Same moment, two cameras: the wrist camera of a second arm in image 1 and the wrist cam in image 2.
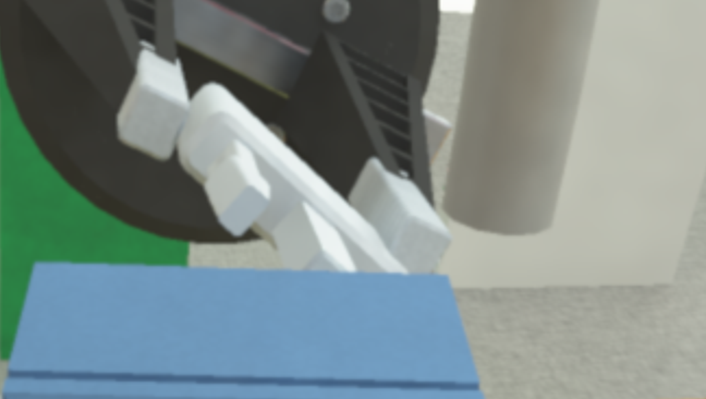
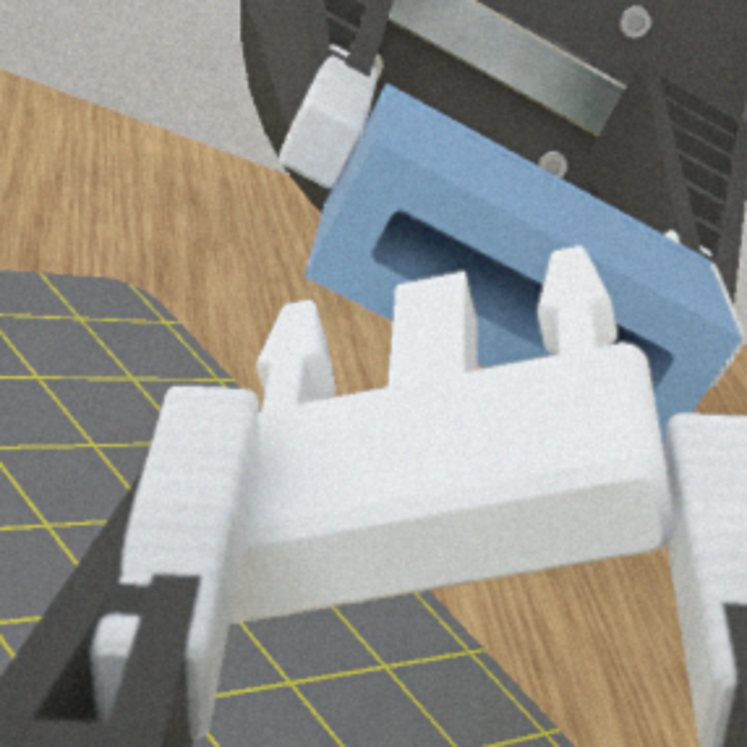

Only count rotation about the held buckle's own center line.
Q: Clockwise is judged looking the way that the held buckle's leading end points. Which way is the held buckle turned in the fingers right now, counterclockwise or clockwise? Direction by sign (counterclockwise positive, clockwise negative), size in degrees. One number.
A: 16
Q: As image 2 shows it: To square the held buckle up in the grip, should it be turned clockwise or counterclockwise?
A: Clockwise
